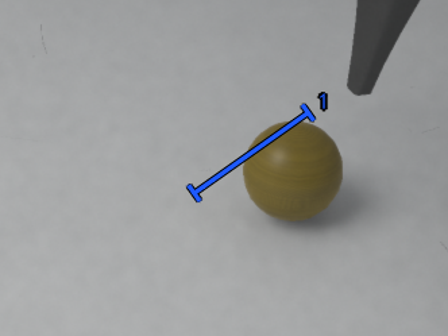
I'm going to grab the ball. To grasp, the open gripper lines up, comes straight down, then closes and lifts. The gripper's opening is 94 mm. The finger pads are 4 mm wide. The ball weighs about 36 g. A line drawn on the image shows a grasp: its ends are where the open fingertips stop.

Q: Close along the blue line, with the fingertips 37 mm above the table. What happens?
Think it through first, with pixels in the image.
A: Open fingertips: (194, 193) and (308, 112)
Way in: clear.
The fingers overlap it by 8 mm from their tips.
They meet a corner or a slope.
That's too steep for friction to hold.
Answer: It slips out as the fingers close.
